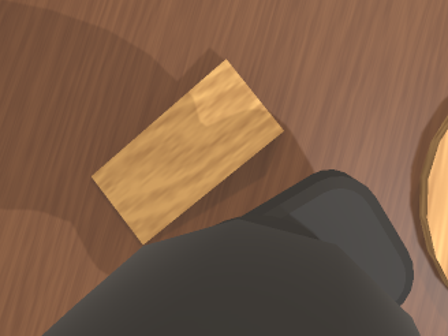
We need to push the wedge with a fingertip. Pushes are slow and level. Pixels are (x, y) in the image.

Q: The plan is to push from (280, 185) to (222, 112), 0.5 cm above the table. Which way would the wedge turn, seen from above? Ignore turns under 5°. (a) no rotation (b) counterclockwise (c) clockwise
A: b

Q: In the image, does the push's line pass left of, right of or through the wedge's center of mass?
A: Right of it

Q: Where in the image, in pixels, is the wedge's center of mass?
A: (204, 139)

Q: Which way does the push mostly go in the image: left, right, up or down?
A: up
